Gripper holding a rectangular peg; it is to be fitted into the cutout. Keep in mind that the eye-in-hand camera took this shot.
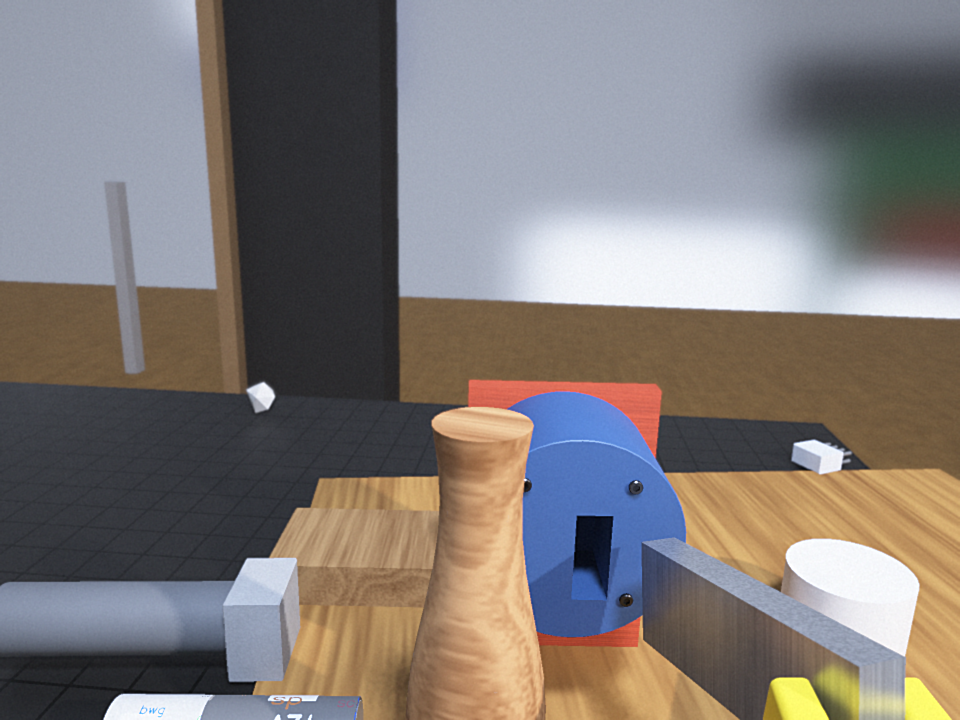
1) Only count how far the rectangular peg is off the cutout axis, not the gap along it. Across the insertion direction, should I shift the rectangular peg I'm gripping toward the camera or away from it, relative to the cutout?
I should shift it toward the camera.
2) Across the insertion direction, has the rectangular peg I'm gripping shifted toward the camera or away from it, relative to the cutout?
It has shifted away from the camera.
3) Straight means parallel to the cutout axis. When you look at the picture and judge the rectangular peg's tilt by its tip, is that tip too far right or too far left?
The tip is too far left.
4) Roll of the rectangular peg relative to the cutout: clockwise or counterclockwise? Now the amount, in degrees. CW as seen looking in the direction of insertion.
1 degree counterclockwise
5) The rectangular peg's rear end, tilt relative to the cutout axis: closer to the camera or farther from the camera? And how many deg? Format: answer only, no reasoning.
5 degrees closer
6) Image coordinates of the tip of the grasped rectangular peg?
(658,588)
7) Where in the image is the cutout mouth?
(592,558)
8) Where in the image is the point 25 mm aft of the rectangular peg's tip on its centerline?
(714,625)
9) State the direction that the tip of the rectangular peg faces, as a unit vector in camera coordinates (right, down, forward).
[-0.30, -0.06, 0.95]
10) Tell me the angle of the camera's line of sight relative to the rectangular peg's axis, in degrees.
37
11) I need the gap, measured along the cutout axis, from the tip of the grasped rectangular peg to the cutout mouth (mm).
15.1
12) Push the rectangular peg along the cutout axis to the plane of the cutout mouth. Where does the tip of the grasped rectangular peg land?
(646,558)
